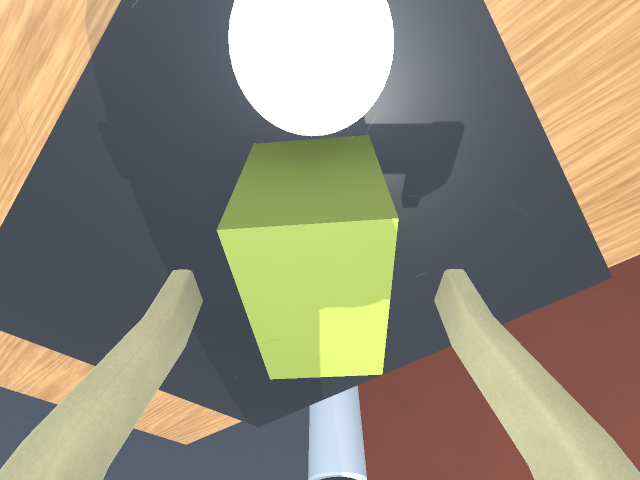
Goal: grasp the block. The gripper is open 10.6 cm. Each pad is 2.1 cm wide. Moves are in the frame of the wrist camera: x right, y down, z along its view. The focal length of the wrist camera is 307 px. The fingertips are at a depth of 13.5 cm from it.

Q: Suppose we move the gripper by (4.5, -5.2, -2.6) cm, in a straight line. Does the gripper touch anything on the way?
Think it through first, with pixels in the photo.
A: Path of the gripper's tip: (318, 286) to (444, 151)
Height above the table: 5.9 cm to 4.8 cm
After 3.4 cm, a finger hits the block at (222, 244).
Answer: Yes
